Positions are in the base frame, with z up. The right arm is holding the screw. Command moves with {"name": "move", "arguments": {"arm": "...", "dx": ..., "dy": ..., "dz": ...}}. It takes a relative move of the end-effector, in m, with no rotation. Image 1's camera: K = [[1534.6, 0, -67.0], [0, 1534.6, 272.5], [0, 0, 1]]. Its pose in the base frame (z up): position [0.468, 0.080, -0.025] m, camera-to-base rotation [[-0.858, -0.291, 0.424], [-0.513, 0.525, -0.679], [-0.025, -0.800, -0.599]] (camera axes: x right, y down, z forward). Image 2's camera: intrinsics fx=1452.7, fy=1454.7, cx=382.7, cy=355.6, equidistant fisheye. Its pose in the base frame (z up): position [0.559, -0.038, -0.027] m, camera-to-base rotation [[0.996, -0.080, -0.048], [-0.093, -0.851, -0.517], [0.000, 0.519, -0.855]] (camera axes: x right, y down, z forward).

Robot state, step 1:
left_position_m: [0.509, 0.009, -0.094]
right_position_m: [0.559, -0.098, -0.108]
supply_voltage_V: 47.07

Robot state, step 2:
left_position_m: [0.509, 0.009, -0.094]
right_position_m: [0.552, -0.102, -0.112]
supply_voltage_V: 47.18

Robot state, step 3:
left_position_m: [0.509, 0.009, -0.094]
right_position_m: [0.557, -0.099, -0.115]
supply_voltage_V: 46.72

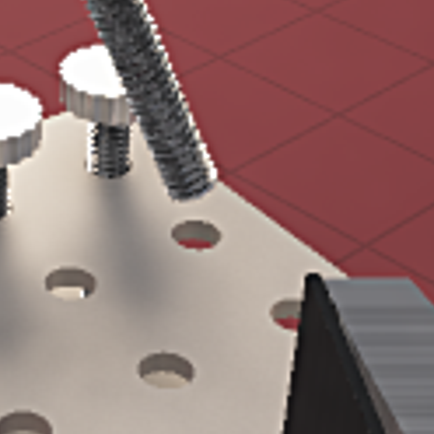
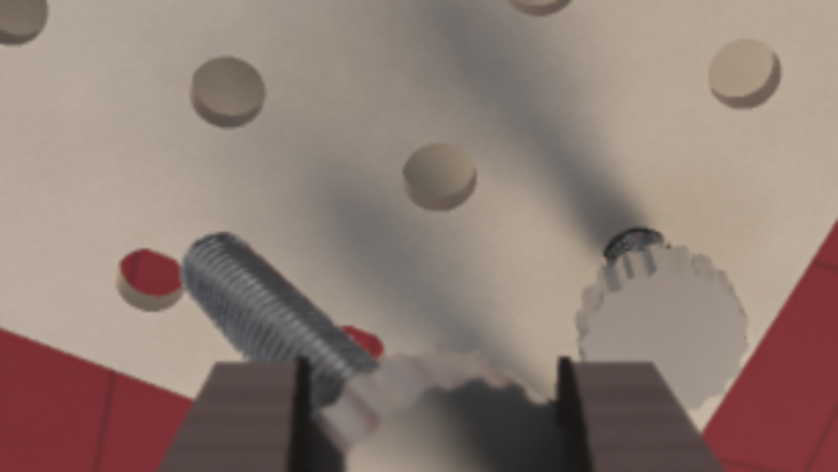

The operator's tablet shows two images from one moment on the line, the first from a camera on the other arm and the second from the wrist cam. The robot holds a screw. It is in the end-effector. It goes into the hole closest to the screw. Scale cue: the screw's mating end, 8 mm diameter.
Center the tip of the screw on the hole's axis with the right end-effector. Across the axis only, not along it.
{"name": "move", "arguments": {"arm": "right", "dx": -0.001, "dy": 0.007, "dz": 0.000}}
